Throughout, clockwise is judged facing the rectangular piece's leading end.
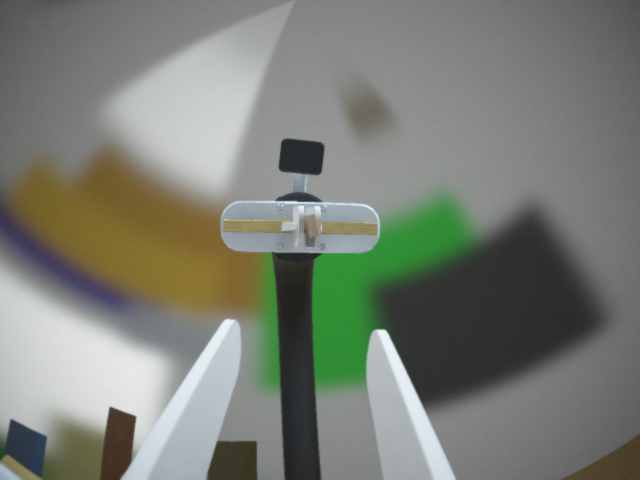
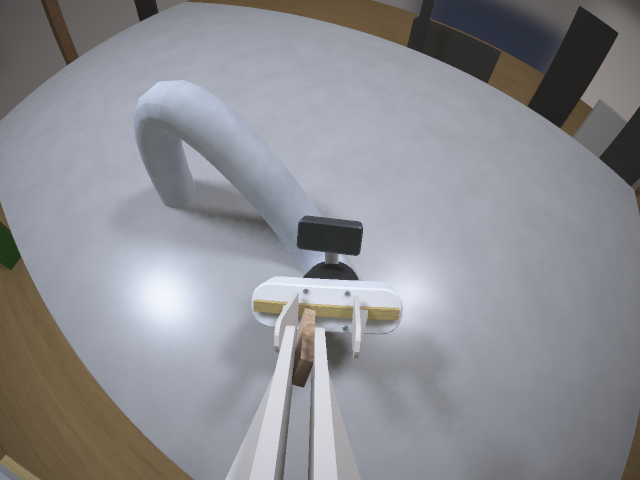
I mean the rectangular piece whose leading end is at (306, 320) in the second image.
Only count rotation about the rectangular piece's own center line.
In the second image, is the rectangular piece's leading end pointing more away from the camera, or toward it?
Away
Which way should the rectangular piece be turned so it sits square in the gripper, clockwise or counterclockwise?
Clockwise
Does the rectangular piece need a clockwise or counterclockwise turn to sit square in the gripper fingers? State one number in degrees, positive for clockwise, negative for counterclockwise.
13.3
